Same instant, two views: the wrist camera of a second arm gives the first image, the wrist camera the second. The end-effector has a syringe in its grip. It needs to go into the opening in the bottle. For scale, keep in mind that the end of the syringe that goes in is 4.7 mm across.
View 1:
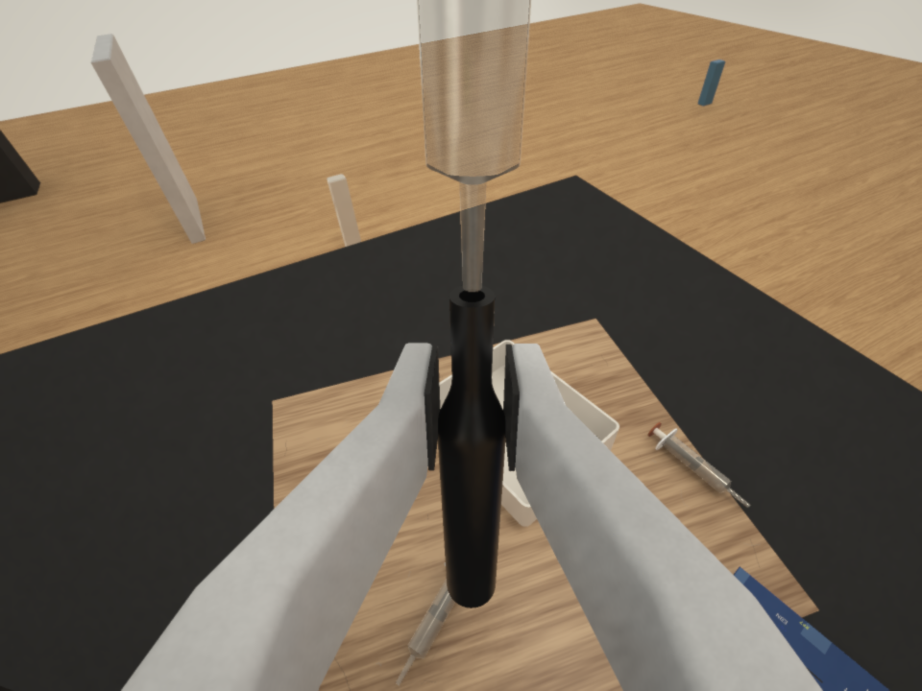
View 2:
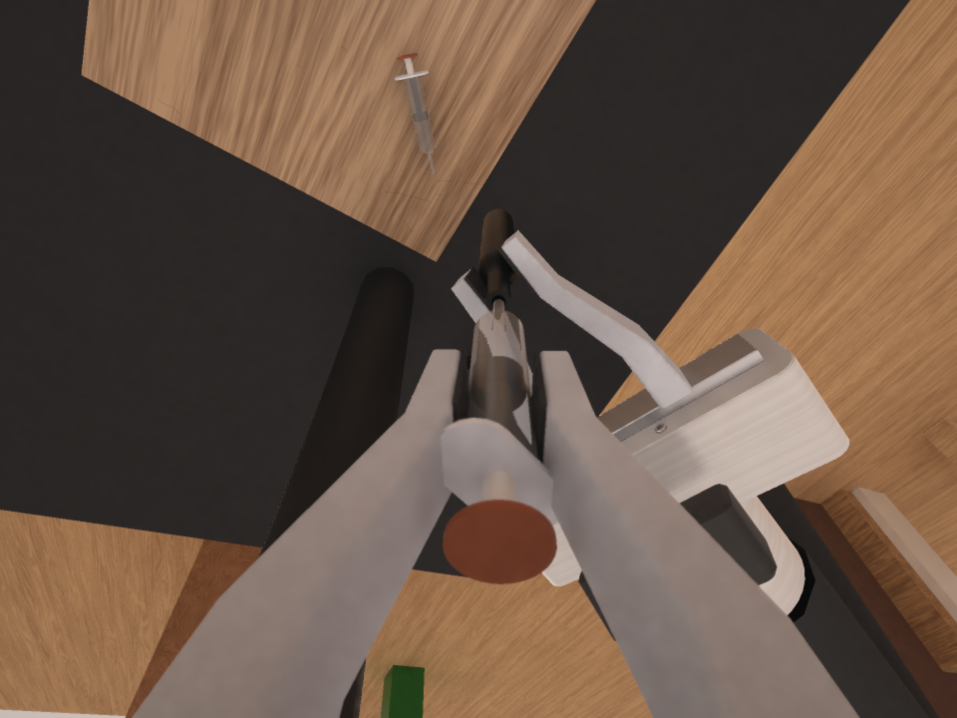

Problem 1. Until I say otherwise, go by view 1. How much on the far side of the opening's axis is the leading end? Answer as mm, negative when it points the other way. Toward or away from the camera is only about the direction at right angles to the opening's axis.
0
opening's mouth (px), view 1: (472, 295)
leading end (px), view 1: (472, 287)
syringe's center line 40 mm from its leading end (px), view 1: (473, 48)
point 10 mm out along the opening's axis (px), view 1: (472, 249)
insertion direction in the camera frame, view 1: [0.01, 0.80, 0.60]
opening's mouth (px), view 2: (498, 302)
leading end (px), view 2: (498, 304)
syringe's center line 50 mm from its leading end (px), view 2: (499, 374)
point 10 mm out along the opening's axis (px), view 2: (498, 313)
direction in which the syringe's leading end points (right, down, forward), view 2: [0.04, -0.49, 0.87]
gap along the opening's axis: 2 mm
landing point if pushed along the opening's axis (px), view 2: (498, 302)
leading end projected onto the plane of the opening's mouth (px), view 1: (472, 295)
